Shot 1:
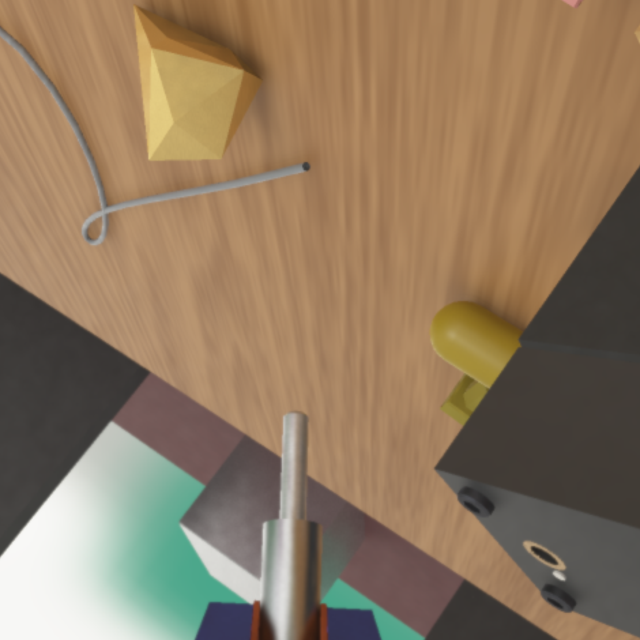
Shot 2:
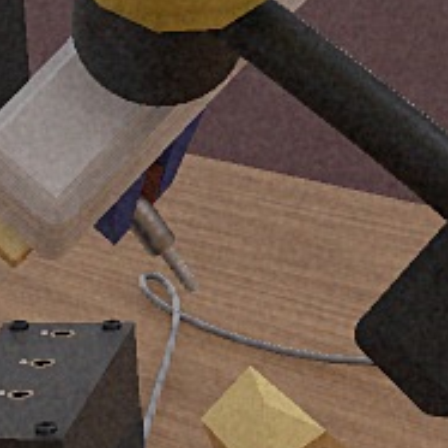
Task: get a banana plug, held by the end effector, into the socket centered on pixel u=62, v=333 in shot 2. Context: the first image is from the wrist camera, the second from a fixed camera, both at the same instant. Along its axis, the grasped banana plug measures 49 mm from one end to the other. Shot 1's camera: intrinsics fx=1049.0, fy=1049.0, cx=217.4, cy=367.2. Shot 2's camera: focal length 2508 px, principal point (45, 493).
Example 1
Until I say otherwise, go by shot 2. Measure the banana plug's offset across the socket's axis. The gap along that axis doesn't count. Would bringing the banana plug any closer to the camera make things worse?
No
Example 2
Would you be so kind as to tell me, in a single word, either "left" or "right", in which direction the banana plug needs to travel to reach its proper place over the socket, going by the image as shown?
left
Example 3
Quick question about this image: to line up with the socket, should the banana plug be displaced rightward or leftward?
It should be displaced leftward.
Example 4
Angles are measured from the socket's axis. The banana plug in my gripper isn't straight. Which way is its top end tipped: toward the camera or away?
Toward the camera.
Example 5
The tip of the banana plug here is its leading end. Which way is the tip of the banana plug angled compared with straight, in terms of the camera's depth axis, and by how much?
Away from the camera, 20°
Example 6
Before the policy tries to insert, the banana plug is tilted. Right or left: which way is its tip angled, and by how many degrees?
Right, 28 degrees
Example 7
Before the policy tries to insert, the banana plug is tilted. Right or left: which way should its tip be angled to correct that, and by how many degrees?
Left, 28 degrees
